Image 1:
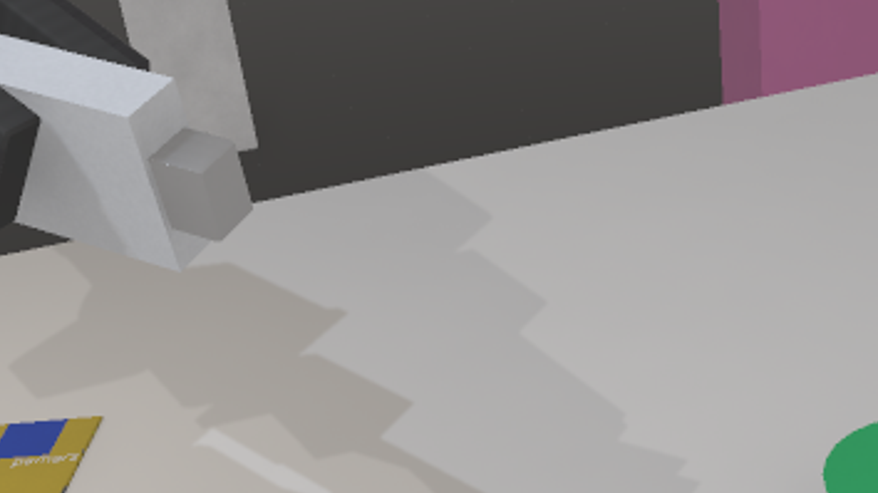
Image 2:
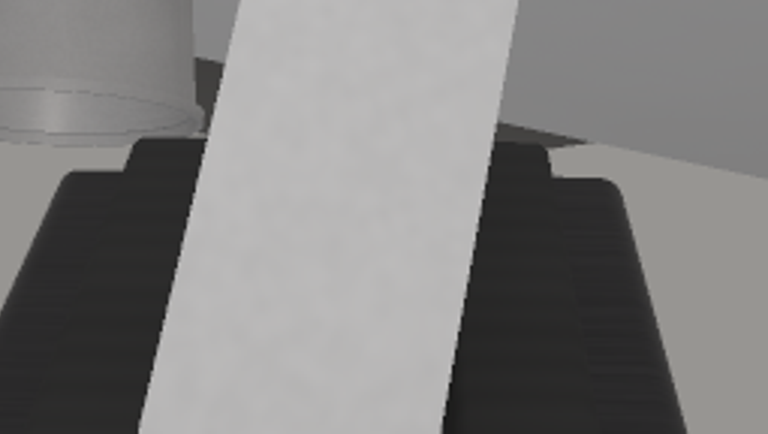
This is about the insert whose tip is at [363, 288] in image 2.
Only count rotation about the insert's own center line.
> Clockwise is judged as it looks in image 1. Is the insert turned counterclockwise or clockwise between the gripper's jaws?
counterclockwise
